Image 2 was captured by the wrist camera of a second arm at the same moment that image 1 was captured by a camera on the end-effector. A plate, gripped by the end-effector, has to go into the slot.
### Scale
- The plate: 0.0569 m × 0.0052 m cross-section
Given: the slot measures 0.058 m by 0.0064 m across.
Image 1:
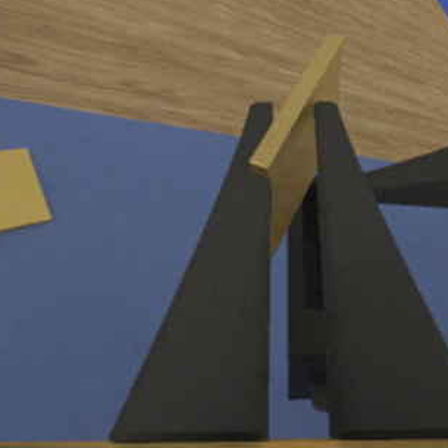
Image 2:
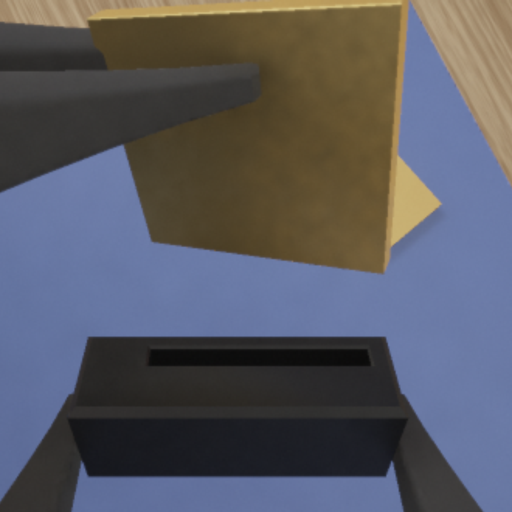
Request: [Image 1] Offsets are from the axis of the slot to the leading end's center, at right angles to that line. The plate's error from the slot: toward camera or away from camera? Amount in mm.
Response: Toward camera, 0.7 mm.
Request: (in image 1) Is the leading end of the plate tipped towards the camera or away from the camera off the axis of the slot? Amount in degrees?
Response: 8.4° away
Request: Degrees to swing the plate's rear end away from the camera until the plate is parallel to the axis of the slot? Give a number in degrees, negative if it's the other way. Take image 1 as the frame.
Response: 8.4
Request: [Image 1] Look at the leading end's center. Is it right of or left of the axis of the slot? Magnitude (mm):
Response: 5.1 mm left
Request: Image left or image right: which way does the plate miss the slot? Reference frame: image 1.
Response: Image left
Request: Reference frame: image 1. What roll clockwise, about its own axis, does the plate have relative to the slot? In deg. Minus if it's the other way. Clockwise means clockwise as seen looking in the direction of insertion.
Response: 24.4
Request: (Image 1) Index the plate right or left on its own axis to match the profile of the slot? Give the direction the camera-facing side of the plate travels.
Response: right
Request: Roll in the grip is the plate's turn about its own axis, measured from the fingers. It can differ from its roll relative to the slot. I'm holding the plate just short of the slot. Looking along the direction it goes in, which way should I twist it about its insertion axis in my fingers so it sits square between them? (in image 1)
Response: Counterclockwise
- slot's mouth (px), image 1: x=311, y=238
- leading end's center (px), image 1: x=300, y=187
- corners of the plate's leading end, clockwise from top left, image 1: x=322, y=129, x=335, y=133, x=272, y=258, x=258, y=252
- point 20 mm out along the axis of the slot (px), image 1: x=313, y=203
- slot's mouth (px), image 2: x=259, y=355
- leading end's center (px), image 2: x=261, y=250
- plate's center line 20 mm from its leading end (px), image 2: x=251, y=168
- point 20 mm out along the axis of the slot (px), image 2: x=262, y=296
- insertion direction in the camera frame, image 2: [0.00, 0.68, 0.73]
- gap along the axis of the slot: 29.1 mm
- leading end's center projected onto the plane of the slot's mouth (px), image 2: x=257, y=342
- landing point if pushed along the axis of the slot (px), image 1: x=298, y=238
